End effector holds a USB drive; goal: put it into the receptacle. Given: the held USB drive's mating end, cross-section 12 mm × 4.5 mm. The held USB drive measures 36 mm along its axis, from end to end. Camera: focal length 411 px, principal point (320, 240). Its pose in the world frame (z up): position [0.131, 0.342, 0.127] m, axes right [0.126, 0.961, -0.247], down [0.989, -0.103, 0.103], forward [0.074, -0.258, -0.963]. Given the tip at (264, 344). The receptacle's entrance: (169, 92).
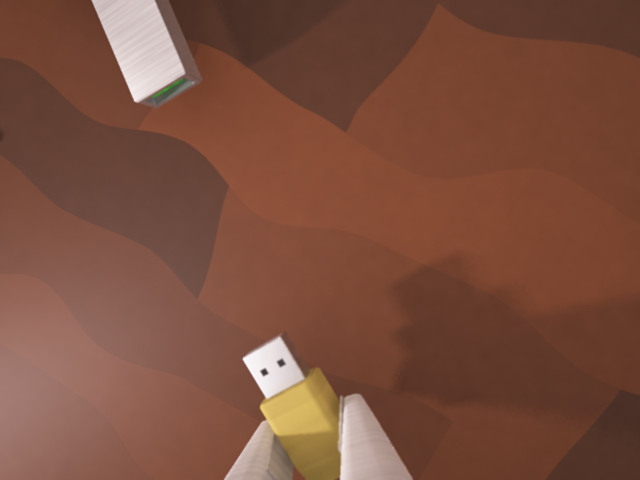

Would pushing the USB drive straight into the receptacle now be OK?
Not yet. Swing the USB drive's tail end 8° left and 4° farther from the camera, pivoting on its tip. Move the USB drive 3.0 mm right and 3.1 mm farther from the camera. Then push it straight in.
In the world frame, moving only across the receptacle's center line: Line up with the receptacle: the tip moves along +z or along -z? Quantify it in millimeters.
4.2 mm -z
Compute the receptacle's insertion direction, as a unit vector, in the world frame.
[-0.96, -0.28, 0.00]
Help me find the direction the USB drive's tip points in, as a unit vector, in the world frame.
[-0.91, -0.42, 0.01]
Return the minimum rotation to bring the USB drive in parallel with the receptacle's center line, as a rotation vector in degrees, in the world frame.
[0, 0, -9]
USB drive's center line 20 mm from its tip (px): (305, 413)
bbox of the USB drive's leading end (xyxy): [242, 330, 286, 358]
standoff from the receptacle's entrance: 69.4 mm
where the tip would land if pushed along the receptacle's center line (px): (156, 90)
